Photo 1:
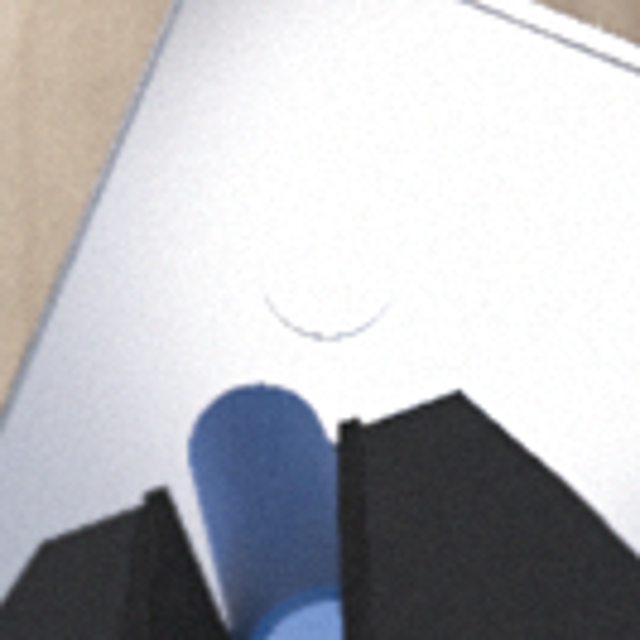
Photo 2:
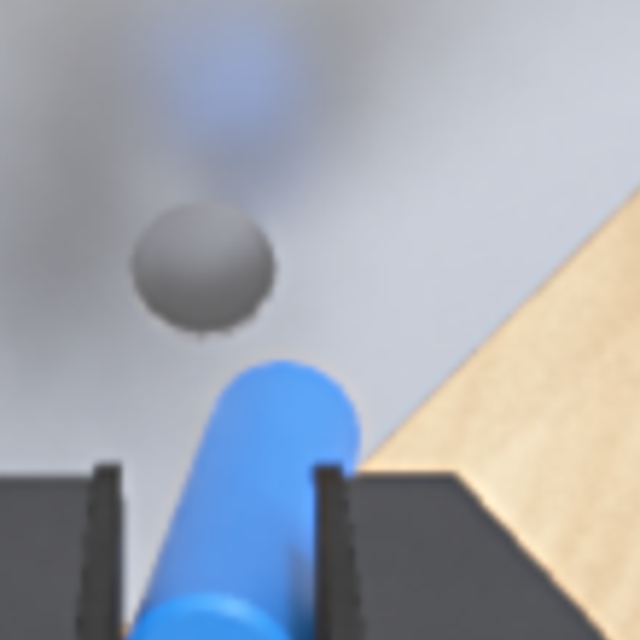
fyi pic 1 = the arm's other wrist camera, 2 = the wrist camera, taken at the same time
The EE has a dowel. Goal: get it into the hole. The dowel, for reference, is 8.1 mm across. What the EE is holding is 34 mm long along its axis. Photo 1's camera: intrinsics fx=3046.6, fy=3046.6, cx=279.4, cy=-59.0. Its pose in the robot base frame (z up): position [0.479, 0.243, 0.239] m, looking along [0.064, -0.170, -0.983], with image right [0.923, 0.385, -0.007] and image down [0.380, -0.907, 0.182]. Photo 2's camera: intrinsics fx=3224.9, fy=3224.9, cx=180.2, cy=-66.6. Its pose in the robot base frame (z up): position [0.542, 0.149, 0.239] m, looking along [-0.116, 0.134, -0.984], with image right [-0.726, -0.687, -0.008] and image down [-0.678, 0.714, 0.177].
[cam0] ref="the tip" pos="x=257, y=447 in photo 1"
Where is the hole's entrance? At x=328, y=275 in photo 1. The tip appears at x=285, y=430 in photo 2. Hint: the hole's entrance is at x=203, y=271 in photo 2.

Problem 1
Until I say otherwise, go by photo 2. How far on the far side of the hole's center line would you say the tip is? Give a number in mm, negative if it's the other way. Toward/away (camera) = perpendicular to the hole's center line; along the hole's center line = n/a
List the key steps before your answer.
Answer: Photo 2: tip at x=285, y=430, hole at x=203, y=271
Photo 1: tip at x=257, y=447, hole at x=328, y=275
Let g be the gap along the axis, d the offset away from photo 2's camera, and s the offset to the right in photo 2
s ≈ 4.4 mm
In photo 2 it looks 8.4 mm out along the axis: 0.28 g + 0.96 d - 0.04 s = 8.4
In photo 1 it looks 9.6 mm out along the axis: 0.29 g - 0.89 d + 0.34 s = 9.6
Solving: g = 29.2 mm, d = 0.4 mm
Answer: +0.4

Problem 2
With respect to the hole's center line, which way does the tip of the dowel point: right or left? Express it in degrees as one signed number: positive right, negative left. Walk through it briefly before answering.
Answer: Tip at x=285, y=430
20 mm back along its center line: x=244, y=567
If it were straight, that would be at x=295, y=569
The difference has a component of 51.0 px left
At about 21.11 px/mm, that's 51.0 / 21.11 = 2.4 mm
Its rear end leans asin(2.4 / 20) = 7° that way, so its tip points right
Answer: +7
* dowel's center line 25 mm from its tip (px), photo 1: x=308, y=603
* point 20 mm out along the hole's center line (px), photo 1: x=331, y=372
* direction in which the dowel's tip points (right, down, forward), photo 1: [-0.11, -0.14, 0.98]
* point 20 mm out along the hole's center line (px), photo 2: x=202, y=371
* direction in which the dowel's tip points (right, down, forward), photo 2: [0.13, -0.17, 0.98]
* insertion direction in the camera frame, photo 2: [0.01, -0.18, 0.98]
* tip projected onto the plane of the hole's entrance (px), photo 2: x=274, y=276
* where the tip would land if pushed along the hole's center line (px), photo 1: x=264, y=294
